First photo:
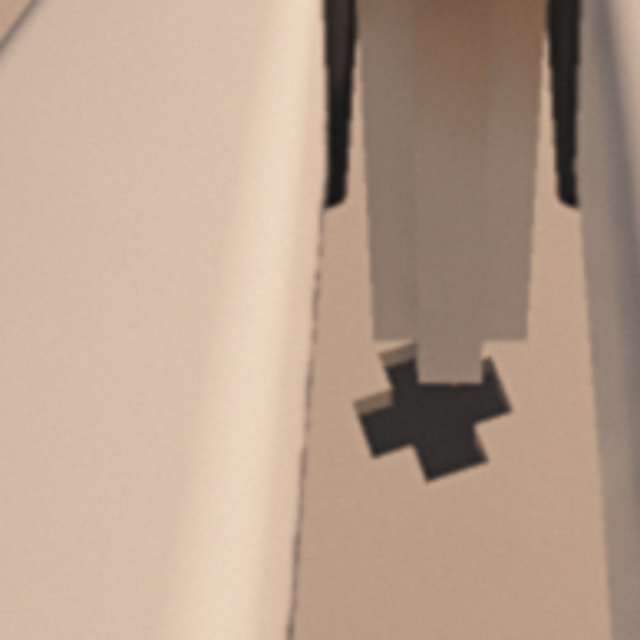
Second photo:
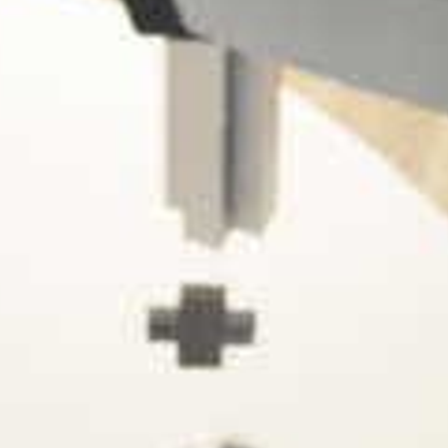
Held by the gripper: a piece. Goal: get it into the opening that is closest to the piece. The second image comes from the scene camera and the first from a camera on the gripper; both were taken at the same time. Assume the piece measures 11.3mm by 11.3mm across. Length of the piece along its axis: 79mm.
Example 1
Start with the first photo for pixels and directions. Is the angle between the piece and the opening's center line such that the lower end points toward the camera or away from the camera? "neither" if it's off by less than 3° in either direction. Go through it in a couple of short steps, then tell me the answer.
Lower end at (449, 316)
30 mm back along its center line: (451, 87)
If it were straight, that would be at (450, 87)
The difference has a component of 0.1 px away from the camera
At about 13.0 px/mm, that's 0.1 / 13.0 = 0.0 mm
Its upper end leans asin(0.0 / 30) = 0° that way
Final answer: neither
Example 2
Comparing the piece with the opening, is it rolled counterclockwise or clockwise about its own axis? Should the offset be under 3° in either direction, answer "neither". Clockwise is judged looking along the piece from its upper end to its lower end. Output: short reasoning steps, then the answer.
Across its lower end, its midline runs from (373, 316) to (525, 316)
Matched to the opening, that would run from (377, 339) to (521, 293)
So it's rolled about 20° clockwise
Final answer: Clockwise
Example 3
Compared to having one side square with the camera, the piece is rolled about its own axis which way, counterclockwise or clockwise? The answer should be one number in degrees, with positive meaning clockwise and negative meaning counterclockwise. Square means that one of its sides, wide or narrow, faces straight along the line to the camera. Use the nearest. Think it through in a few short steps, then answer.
Across its lower end, its midline runs from (373, 316) to (525, 316)
Square to the camera, that would run from (373, 315) to (525, 316)
So it's rolled about 0°
Final answer: 0
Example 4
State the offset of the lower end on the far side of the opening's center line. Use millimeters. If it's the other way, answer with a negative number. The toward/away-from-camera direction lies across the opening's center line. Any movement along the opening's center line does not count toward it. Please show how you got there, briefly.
The first photo: lower end at (449, 316), opening at (432, 406)
The second photo: lower end at (220, 210), opening at (201, 325)
Let g be the gap along the axis, d the offset away from the first photo's camera, and s the offset to the right in the first photo
s ≈ 1.4 mm
In the first photo it looks 6.5 mm out along the axis: 0.44 g + 0.9 d - 0.01 s = 6.5
In the second photo it looks 11.9 mm out along the axis: 0.64 g + 0.28 d + 0.72 s = 11.9
Solving: g = 17.6 mm, d = -1.4 mm
Final answer: -1.4
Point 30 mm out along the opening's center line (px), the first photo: (430, 212)
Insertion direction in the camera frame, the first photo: [0.00, 0.64, 0.77]
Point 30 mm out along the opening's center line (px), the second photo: (203, 135)
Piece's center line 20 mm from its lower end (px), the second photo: (222, 77)
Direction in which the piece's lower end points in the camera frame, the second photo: [-0.05, 0.49, 0.87]
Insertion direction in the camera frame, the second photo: [-0.05, 0.49, 0.87]
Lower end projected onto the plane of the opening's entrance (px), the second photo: (219, 320)
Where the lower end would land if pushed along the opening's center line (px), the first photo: (449, 424)
